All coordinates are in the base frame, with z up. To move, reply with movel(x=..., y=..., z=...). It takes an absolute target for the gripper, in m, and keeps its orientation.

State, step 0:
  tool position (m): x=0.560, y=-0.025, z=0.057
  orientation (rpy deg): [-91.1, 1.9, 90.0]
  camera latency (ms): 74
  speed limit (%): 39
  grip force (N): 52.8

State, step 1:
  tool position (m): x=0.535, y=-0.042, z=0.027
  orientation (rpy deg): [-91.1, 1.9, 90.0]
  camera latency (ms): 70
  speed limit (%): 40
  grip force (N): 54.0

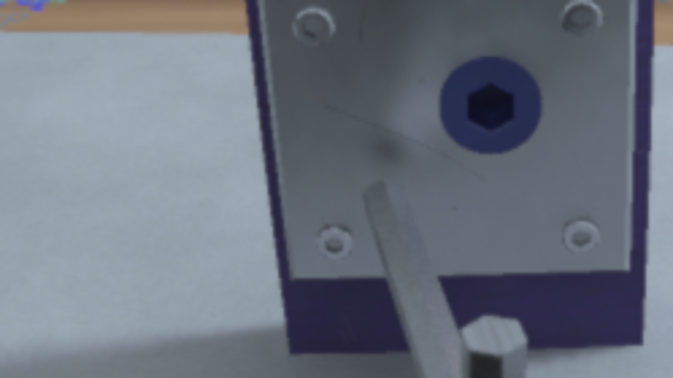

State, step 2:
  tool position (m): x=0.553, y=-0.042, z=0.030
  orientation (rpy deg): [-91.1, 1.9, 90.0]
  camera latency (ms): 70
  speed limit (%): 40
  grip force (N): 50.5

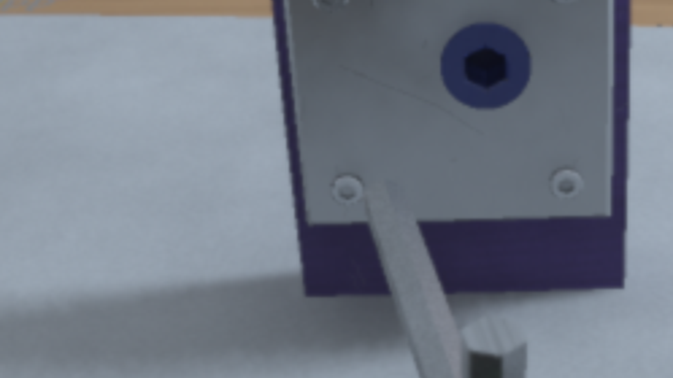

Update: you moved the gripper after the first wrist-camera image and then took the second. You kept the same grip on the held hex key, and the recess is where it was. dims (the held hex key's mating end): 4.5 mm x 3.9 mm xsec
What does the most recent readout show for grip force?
50.5 N

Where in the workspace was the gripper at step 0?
x=0.560, y=-0.025, z=0.057

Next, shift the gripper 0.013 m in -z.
movel(x=0.553, y=-0.042, z=0.017)
